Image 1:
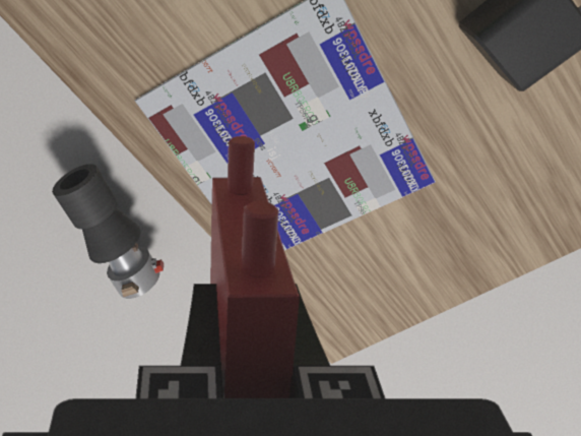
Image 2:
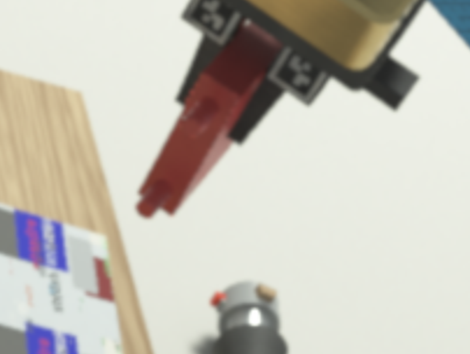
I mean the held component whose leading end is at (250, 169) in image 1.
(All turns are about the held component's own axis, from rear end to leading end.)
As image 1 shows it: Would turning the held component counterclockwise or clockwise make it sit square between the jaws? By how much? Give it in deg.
1.2° clockwise

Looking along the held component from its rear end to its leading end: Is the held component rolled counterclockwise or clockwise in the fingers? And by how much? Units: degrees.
1.2° clockwise

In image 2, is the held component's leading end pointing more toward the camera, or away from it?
Toward

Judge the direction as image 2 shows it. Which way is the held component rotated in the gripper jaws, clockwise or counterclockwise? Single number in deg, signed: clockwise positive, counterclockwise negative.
-1.2
